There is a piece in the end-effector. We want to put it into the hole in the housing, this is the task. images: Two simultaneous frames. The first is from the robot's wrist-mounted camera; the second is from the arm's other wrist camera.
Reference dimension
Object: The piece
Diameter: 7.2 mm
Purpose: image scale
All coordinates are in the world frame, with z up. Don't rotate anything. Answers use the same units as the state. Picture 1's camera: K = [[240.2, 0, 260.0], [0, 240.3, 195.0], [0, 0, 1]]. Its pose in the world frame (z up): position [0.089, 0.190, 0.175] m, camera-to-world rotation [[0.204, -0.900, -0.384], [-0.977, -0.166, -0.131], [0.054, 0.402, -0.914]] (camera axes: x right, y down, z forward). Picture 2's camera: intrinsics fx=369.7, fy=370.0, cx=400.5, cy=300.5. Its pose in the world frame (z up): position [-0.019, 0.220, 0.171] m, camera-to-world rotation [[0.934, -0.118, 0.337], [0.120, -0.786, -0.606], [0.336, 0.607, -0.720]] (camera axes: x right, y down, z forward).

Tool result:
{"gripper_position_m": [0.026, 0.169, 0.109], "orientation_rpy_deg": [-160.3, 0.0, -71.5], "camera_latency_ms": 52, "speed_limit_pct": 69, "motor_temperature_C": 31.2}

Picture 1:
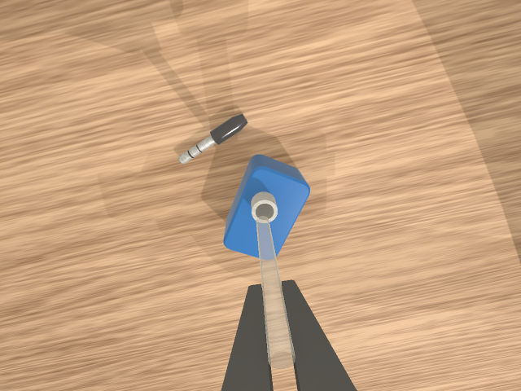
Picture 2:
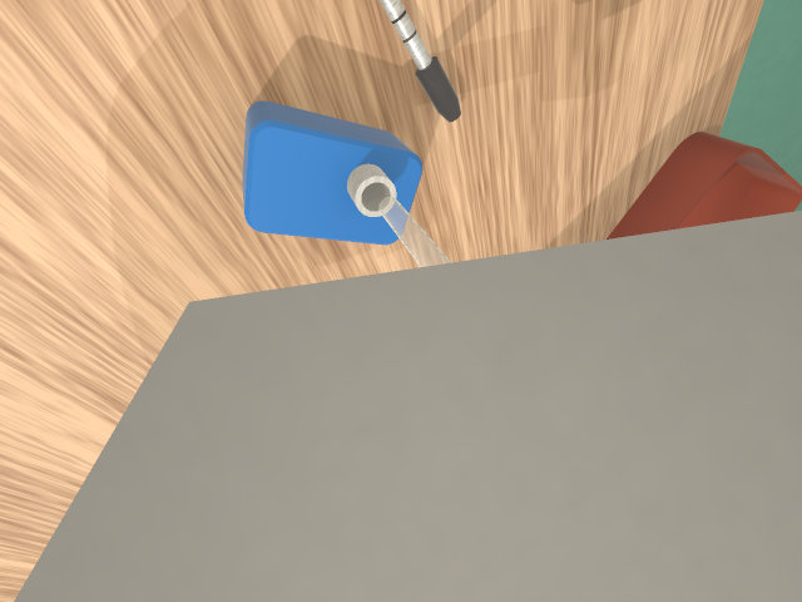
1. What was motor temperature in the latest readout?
31.2 C
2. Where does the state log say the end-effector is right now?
[0.026, 0.169, 0.109]
